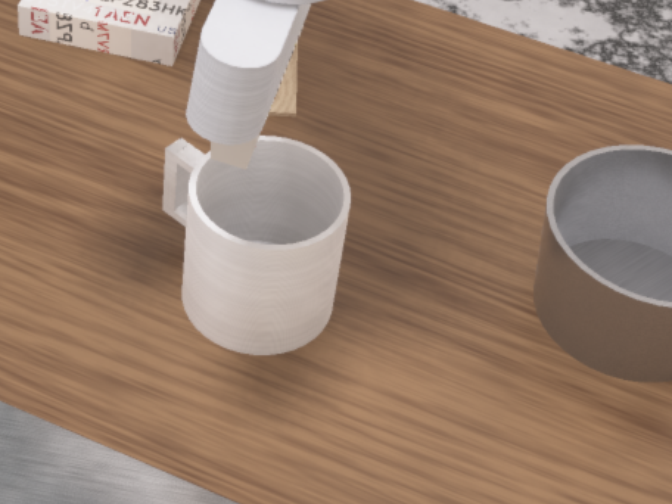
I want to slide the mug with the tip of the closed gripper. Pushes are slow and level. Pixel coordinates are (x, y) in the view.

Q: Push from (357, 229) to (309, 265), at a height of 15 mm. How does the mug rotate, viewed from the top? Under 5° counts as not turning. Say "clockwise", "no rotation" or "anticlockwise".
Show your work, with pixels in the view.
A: In the view, it goes mostly left.
The center of mass is at (254, 248). Projected to the push's height, it's at (251, 271).
The push's line passes below the center of mass.
Pushing left, below the center of mass, turns it clockwise.
Answer: clockwise
